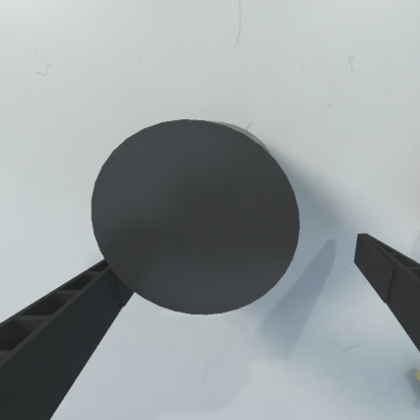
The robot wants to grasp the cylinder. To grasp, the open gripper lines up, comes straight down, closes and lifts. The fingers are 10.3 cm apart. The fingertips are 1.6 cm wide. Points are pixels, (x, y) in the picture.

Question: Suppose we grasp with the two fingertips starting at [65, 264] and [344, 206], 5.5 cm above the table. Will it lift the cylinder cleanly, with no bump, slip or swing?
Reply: Yes.
